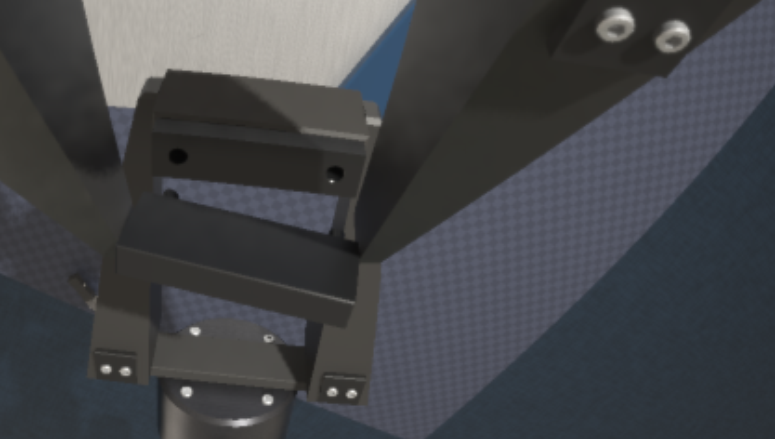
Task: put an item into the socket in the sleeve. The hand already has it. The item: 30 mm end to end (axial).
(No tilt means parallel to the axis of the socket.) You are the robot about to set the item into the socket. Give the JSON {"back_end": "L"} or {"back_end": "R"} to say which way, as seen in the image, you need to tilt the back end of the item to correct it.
{"back_end": "R"}
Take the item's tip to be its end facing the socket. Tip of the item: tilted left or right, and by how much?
Right by 8°
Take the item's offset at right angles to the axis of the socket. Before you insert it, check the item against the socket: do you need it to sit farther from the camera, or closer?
Closer
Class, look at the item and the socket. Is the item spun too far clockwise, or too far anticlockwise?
clockwise
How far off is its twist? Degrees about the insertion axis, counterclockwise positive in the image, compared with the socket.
-3
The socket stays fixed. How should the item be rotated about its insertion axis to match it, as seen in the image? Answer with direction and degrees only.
counterclockwise 3 degrees
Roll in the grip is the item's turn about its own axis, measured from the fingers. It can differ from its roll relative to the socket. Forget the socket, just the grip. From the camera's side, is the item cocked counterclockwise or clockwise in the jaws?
clockwise
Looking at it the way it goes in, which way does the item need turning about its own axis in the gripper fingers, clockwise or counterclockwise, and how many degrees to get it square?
7° counterclockwise
